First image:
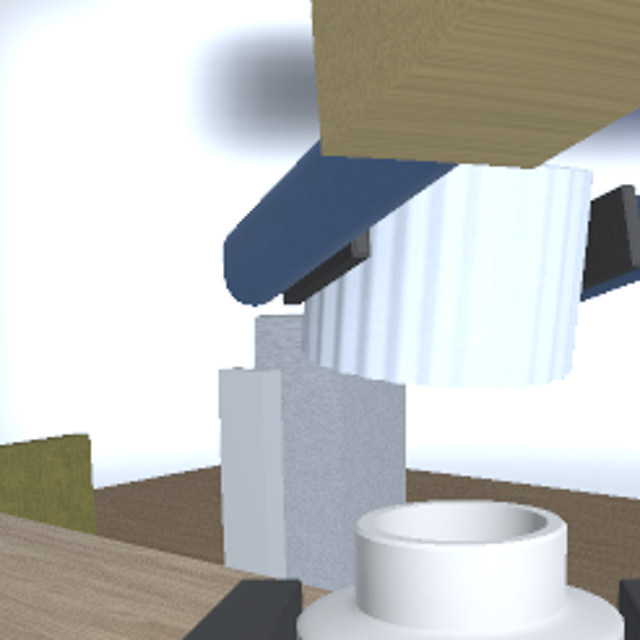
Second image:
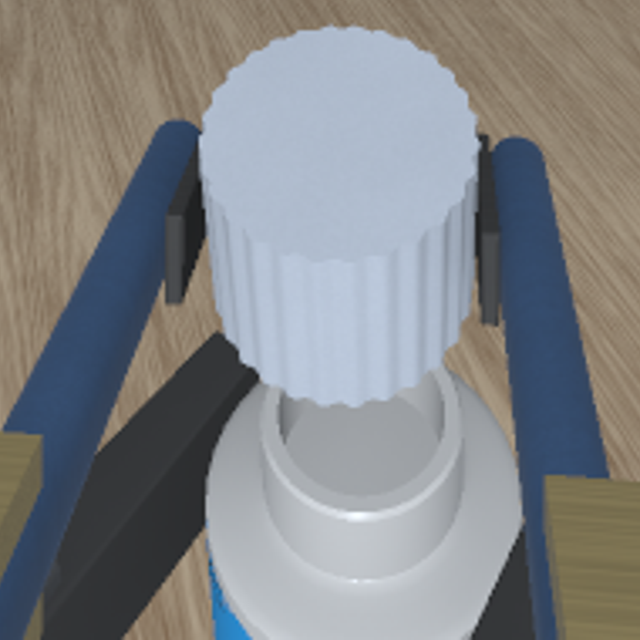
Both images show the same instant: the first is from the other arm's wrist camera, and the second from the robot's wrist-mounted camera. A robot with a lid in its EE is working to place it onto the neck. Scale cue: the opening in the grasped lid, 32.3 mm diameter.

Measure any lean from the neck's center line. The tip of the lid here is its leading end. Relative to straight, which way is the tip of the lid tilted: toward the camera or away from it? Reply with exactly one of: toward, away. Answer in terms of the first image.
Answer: away
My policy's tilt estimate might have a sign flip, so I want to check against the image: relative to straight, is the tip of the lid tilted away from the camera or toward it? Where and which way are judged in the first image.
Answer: The tip is tilted away from the camera.
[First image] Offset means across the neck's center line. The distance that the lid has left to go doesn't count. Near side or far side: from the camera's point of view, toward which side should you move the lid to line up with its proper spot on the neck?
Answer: Near side
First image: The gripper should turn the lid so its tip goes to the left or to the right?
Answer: So the tip goes to the right.
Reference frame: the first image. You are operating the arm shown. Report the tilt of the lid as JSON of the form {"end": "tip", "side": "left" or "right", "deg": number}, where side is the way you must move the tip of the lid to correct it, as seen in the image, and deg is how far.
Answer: {"end": "tip", "side": "right", "deg": 5}
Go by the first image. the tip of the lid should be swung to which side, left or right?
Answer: right
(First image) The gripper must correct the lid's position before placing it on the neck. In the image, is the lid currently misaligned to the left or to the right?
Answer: To the left
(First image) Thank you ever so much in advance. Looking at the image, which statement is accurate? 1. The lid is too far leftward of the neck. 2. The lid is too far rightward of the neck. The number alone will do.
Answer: 1
